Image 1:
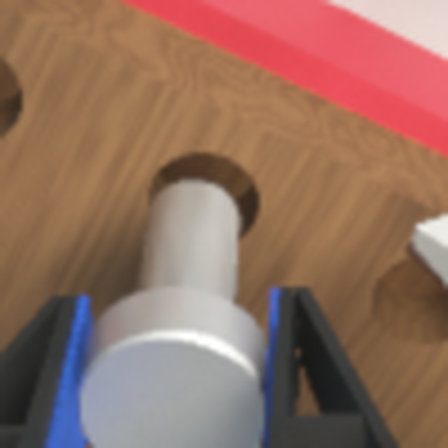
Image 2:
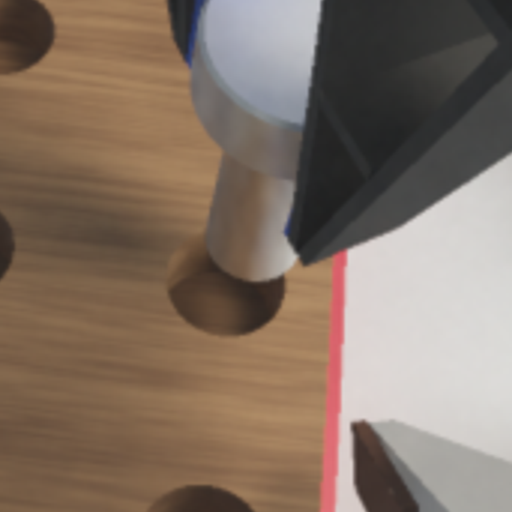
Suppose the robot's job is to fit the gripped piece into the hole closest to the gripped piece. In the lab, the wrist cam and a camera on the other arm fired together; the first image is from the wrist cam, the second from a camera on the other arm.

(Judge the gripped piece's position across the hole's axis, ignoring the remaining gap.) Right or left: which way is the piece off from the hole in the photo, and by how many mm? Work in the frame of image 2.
Right, 1.7 mm
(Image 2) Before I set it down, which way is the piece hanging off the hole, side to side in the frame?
Right
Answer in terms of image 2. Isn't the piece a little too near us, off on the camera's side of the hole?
No
